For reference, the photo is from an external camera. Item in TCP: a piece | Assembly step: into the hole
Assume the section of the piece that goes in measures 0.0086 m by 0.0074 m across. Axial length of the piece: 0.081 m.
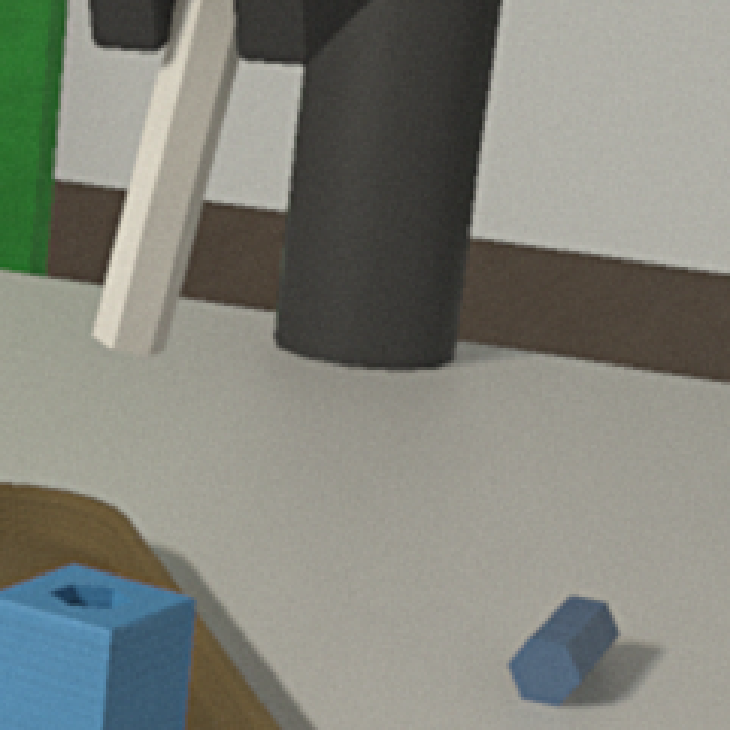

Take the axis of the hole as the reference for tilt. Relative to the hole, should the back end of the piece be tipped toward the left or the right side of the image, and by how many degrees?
Toward the left side, 9 degrees
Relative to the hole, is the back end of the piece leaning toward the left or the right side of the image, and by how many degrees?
Toward the right side, 9 degrees
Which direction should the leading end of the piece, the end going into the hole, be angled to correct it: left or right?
right
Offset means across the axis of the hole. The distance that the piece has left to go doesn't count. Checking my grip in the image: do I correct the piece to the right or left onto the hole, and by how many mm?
Left, 1.8 mm
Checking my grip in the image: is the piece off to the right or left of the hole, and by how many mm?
Right, 1.8 mm
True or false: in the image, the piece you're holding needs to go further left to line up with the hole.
True
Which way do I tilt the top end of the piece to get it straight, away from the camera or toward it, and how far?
Away from the camera, 5 degrees
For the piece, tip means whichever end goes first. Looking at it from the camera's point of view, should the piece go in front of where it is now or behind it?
front
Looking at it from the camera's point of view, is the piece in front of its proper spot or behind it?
behind
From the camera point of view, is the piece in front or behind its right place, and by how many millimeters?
Behind, 3.0 mm
